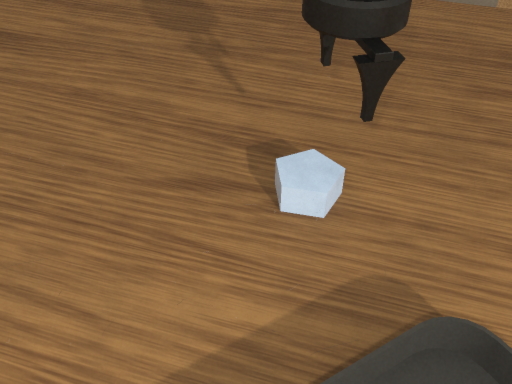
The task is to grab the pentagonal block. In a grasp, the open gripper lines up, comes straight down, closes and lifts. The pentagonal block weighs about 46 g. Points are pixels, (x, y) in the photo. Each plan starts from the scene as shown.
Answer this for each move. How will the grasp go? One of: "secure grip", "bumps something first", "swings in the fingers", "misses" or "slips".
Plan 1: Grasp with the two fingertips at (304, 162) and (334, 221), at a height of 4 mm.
secure grip
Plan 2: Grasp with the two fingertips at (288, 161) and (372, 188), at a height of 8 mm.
slips
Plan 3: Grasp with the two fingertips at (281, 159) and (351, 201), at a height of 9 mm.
secure grip
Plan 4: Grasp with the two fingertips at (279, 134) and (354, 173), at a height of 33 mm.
misses
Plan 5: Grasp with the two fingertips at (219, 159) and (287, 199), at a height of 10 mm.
bumps something first
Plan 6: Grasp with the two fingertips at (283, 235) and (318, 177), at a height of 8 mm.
bumps something first
